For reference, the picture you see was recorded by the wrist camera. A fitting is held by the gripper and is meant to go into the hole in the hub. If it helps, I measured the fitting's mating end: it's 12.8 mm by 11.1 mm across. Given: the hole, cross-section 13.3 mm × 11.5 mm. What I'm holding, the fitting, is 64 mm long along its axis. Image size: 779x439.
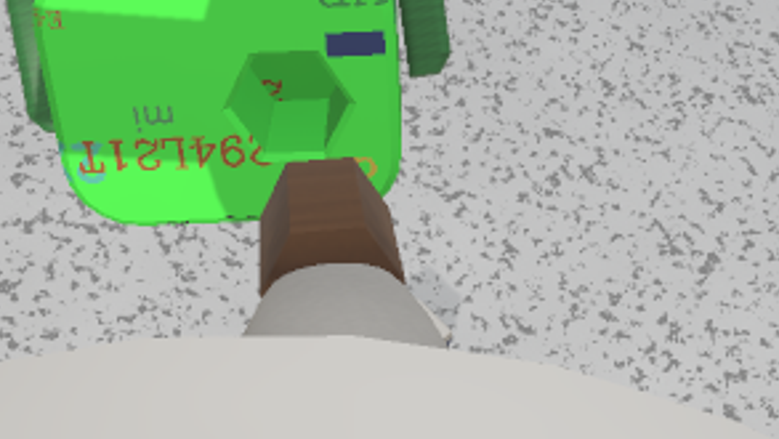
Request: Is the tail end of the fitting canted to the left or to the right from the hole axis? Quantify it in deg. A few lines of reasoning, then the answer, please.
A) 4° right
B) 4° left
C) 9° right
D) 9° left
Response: Tip at (324, 210)
20 mm back along its center line: (333, 297)
If it were straight, that would be at (313, 319)
The difference has a component of 16.8 px to the right
At about 11.61 px/mm, that's 16.8 / 11.61 = 1.4 mm
Its tail end leans asin(1.4 / 20) = 4° that way, so its tip points to the left
So: A
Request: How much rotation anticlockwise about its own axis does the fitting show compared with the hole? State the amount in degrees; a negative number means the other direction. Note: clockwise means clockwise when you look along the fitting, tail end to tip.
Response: 0
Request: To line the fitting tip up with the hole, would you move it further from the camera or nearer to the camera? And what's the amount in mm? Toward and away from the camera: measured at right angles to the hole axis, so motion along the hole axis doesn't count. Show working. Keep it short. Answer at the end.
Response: Tip at (324, 210), hole at (289, 107)
Gap along the axis ≈ 20.6 mm
Pushed straight in, it lands at (332, 123)
Its miss has a component of 9.2 px further from the camera
Scale that way ≈ 8.37 px/mm
Offset = 9.2 / 8.37 = 1.1 mm
So: Nearer, 1.1 mm
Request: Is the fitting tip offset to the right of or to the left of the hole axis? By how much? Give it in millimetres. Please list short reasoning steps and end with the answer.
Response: Tip at (324, 210), hole at (289, 107)
Gap along the axis ≈ 20.6 mm
Pushed straight in, it lands at (332, 123)
Its miss has a component of 44.7 px to the right
Scale that way ≈ 9.07 px/mm
Offset = 44.7 / 9.07 = 4.9 mm
So: Right, 4.9 mm
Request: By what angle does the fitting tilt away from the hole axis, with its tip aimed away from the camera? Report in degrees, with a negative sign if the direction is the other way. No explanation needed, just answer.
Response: 7
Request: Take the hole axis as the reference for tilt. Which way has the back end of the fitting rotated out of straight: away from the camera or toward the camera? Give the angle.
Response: Toward the camera, 7°
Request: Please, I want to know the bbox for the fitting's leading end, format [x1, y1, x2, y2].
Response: [265, 157, 382, 261]
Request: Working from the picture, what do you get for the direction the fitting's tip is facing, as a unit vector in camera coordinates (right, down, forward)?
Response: [-0.10, -0.48, 0.87]
